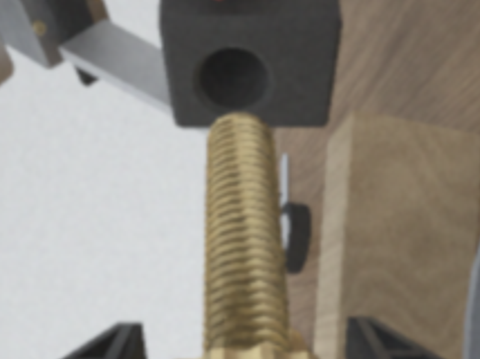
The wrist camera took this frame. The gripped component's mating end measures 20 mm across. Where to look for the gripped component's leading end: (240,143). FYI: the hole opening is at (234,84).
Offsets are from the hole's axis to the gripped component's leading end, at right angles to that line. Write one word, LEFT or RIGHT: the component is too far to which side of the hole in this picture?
RIGHT
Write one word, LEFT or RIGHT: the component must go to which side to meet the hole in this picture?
LEFT
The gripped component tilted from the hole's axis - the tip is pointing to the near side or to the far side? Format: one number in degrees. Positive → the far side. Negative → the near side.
9
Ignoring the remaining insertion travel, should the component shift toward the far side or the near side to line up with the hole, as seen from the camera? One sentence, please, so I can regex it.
It should shift toward the far side.
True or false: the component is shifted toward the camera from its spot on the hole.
True
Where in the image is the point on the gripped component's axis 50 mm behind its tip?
(245,275)
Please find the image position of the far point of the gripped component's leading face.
(241,170)
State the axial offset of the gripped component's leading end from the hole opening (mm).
26.5 mm
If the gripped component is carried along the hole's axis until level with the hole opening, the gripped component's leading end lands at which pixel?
(238,77)
